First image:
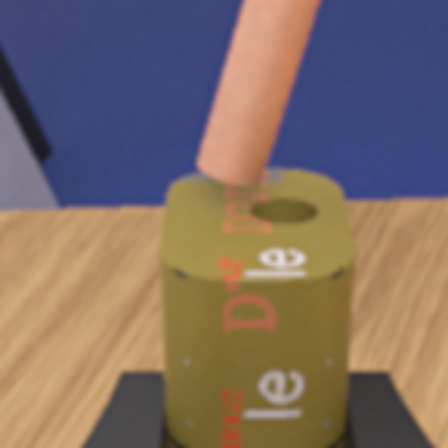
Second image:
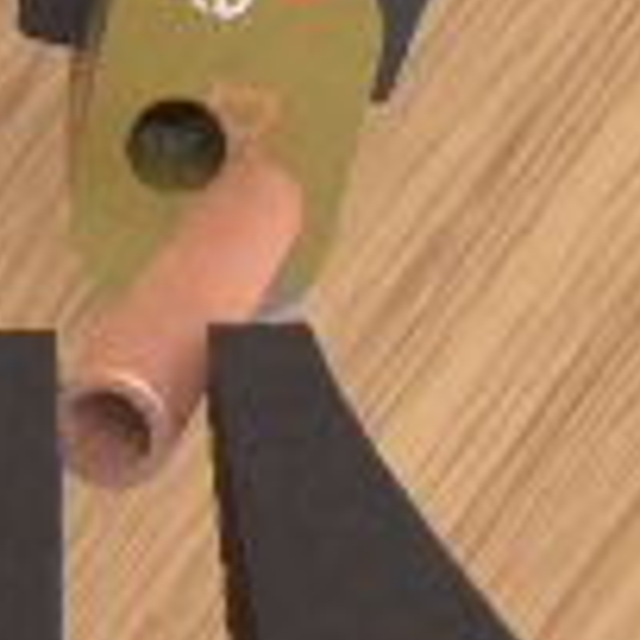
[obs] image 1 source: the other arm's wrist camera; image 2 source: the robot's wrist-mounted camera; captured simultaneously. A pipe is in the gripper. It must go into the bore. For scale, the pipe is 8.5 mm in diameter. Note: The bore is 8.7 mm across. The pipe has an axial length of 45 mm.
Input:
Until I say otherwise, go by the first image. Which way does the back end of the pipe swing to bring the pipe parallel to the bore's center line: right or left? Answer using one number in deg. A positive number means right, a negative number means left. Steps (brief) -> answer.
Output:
Leading end at (229, 172)
20 mm back along its center line: (276, 19)
If it were straight, that would be at (228, 13)
The difference has a component of 47.8 px right
At about 8.35 px/mm, that's 47.8 / 8.35 = 5.7 mm
Its back end leans asin(5.7 / 20) = 17° that way, so its leading end points left
Answer: -17
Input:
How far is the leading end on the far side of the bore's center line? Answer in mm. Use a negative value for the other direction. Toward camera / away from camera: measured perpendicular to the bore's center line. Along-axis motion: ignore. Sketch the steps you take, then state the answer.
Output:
The first image: leading end at (229, 172), bore at (283, 211)
The second image: leading end at (253, 208), bore at (176, 146)
Let g be the gap along the axis, d the offset away from the first image's camera, and s the offset to the right in the first image
s ≈ -7.1 mm
In the first image it looks 4.8 mm out along the axis: 0.92 g + 0.39 d + 0.01 s = 4.8
In the second image it looks 6.2 mm out along the axis: 0.31 g + 0.88 d - 0.37 s = 6.2
Solving: g = 4.2 mm, d = 2.6 mm
Answer: 2.6
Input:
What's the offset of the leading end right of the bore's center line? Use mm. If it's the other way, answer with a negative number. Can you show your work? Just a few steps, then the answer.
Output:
Leading end at (229, 172), bore at (283, 211)
Gap along the axis ≈ 4.1 mm
Pushed straight in, it lands at (229, 202)
Its miss has a component of 54.9 px left
Scale that way ≈ 7.7 px/mm
Offset = 54.9 / 7.7 = 7.1 mm
Answer: -7.1
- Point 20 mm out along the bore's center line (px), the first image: (288, 54)
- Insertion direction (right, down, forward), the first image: [0.00, 0.87, 0.49]
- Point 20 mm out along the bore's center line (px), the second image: (190, 226)
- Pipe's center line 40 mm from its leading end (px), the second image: (129, 398)
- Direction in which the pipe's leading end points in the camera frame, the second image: [0.30, -0.33, 0.90]
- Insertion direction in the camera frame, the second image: [0.00, -0.35, 0.94]
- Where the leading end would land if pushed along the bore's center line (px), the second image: (249, 191)
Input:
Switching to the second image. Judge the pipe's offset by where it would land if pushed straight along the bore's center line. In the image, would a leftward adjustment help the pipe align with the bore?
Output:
Yes
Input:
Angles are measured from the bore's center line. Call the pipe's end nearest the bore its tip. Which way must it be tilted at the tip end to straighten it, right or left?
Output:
left
